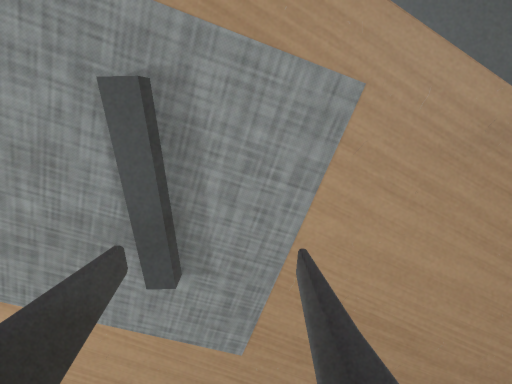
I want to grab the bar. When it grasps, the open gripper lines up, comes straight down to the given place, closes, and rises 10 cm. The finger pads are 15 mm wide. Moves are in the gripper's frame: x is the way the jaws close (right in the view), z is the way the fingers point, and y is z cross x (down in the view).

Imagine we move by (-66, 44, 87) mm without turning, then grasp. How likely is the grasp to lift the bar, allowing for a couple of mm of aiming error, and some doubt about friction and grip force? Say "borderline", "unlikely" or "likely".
likely

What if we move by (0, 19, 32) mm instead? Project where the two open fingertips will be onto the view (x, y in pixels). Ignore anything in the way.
(158, 251) and (285, 253)

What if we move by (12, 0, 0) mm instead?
(152, 258) and (323, 261)
